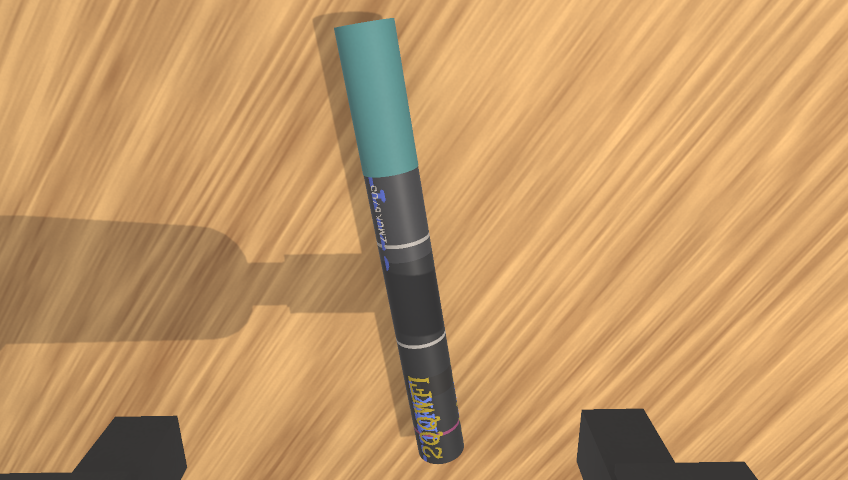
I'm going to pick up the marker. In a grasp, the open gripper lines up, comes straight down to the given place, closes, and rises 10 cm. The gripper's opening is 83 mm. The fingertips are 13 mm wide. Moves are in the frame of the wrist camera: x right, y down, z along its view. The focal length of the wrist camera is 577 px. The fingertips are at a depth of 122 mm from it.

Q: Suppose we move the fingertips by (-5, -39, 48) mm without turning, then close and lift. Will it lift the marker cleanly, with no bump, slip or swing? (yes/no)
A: no
